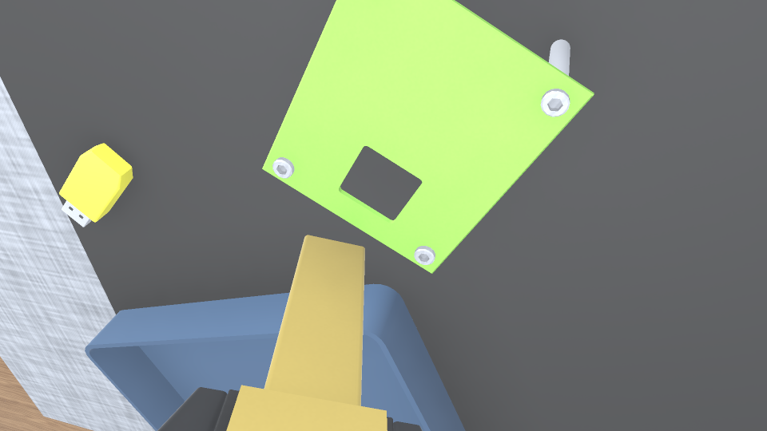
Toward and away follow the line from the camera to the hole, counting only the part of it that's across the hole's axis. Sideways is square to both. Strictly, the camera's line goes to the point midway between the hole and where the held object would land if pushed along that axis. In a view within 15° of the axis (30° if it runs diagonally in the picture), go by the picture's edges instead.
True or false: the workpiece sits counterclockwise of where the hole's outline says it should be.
True.
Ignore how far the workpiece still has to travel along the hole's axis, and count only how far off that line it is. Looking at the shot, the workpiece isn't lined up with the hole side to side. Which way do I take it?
Right
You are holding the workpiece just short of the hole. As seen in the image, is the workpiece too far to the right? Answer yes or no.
No
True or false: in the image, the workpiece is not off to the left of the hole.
False
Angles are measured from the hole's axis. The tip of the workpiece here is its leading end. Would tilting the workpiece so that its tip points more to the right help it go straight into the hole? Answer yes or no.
yes
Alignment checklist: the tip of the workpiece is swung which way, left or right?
left
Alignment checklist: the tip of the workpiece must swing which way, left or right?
right
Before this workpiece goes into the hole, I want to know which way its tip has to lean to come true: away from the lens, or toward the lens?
Toward the lens
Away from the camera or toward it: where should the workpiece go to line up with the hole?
Toward it
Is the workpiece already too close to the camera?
No
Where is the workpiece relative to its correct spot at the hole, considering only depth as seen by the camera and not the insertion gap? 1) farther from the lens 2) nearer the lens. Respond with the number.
1
